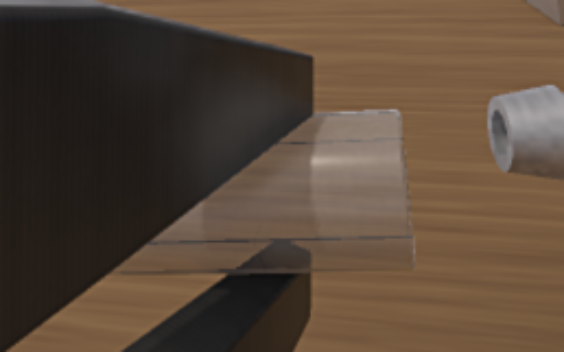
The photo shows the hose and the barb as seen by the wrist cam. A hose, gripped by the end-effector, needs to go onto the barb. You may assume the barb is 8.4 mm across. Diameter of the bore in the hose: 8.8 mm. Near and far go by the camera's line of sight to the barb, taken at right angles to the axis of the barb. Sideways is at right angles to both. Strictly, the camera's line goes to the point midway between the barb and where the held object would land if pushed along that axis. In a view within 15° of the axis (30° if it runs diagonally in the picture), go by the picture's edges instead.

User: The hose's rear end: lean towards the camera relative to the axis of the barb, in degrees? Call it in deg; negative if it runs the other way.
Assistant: -15
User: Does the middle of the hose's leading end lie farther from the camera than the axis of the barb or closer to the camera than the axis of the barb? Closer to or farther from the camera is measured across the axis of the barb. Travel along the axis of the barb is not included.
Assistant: Farther
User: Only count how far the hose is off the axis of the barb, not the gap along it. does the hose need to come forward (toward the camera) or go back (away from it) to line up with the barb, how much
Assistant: forward, 6.4 mm
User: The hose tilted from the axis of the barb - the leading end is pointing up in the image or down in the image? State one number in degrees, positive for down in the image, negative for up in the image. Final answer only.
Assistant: 0
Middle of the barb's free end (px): (499, 133)
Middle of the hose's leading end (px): (407, 186)
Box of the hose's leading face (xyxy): [399, 109, 416, 269]
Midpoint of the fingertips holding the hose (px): (296, 176)
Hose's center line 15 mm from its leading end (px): (258, 191)
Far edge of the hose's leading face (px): (408, 185)
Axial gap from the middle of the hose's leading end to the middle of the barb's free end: 7.9 mm
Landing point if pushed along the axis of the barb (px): (485, 184)
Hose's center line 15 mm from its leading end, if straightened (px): (257, 191)
